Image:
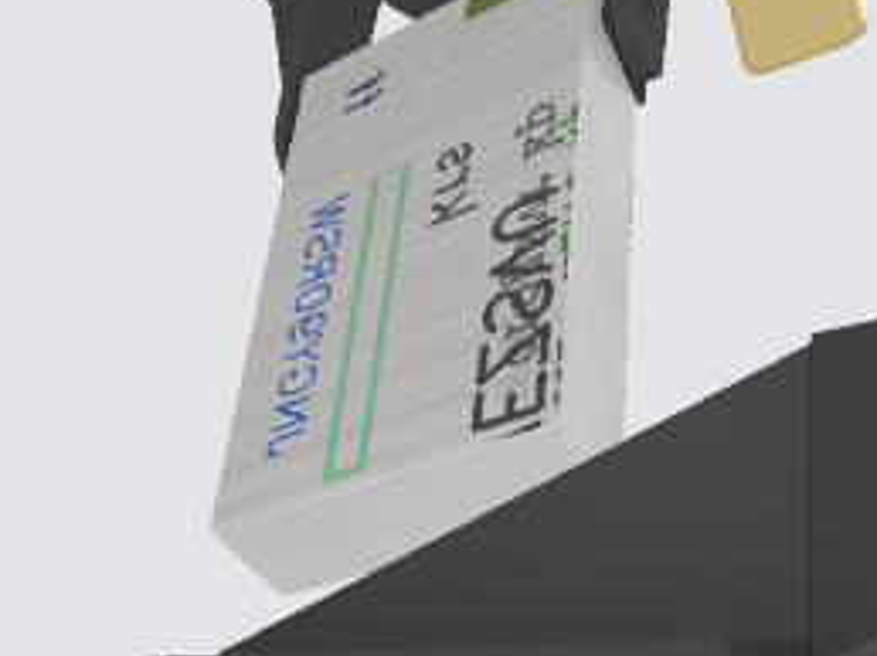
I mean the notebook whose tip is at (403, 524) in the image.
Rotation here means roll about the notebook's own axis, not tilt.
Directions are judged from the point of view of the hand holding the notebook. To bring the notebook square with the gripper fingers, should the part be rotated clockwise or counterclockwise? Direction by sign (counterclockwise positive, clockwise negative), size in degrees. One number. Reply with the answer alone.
+4
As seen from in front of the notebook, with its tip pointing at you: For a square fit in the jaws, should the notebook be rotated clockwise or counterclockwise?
Clockwise
